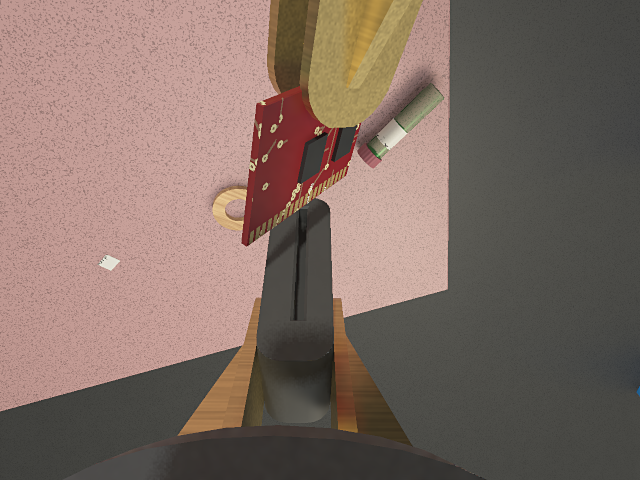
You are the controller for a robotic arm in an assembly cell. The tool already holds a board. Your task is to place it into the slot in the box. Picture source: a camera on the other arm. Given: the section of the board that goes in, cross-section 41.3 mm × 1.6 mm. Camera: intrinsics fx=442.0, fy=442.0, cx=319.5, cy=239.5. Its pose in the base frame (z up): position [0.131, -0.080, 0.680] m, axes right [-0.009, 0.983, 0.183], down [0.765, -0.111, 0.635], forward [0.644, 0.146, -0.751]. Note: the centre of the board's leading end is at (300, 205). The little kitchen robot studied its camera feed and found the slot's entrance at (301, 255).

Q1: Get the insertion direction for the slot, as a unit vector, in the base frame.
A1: [1.00, 0.00, -0.03]
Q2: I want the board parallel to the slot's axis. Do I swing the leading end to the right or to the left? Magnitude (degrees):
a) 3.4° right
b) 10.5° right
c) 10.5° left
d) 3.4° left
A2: b
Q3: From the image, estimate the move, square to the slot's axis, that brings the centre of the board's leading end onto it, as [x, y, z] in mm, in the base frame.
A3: [0.1, -0.3, 2.2]
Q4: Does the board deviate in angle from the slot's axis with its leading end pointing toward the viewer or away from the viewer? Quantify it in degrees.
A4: Away, 1.1°
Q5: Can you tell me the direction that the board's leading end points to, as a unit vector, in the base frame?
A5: [0.98, -0.18, -0.07]
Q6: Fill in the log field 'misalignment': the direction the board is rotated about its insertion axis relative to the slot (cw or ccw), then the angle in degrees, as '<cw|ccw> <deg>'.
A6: cw 34.7
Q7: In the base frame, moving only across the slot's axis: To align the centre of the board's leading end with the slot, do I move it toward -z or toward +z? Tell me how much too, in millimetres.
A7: +z, 2.2 mm
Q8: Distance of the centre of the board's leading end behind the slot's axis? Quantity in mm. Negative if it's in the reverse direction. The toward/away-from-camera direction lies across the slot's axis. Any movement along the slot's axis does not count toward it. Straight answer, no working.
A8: 2.2
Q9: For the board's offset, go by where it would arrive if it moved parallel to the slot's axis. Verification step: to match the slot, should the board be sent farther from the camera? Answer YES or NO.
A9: NO
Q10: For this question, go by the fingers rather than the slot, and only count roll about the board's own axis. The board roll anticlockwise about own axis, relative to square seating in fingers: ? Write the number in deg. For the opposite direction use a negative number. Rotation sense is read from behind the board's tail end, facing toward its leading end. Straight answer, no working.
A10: 18.4
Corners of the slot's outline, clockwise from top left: (299, 207), (307, 207), (303, 318), (293, 318)
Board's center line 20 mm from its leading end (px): (315, 134)
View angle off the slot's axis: 46.3°
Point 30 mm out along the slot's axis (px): (299, 157)
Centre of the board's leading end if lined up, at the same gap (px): (300, 211)
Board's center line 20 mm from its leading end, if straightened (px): (298, 132)
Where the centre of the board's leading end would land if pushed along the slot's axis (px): (301, 249)
